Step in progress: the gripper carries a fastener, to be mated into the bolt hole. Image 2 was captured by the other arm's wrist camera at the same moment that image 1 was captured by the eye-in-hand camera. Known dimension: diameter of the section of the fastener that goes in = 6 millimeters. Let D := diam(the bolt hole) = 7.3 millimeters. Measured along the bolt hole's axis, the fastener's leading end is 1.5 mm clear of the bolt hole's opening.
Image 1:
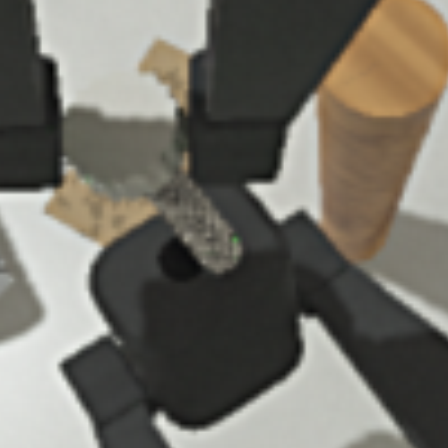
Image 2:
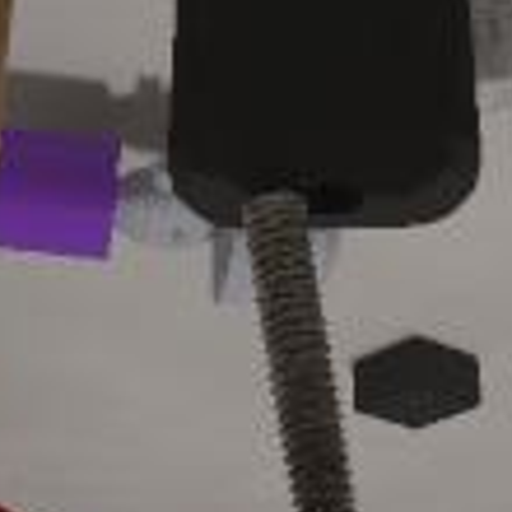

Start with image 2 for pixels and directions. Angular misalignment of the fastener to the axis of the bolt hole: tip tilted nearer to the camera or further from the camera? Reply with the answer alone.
Nearer
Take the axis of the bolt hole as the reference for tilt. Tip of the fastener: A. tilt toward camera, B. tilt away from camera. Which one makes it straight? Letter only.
B
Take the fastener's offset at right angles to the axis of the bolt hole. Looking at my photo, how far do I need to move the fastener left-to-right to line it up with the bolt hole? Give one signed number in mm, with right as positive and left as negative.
+5.0 mm
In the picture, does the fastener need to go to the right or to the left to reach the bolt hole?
It needs to go to the right.
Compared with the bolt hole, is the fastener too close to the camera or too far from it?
Too close
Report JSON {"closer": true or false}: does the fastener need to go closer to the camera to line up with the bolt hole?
{"closer": false}
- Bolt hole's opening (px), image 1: (182, 258)
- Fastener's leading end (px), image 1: (221, 252)
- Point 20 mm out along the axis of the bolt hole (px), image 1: (161, 202)
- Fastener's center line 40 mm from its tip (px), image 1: (123, 133)
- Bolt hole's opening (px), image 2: (326, 200)
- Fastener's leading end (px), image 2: (272, 203)
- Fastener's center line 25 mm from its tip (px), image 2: (319, 474)
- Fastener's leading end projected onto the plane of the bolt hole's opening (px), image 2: (272, 187)
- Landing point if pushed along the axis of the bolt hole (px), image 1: (222, 256)
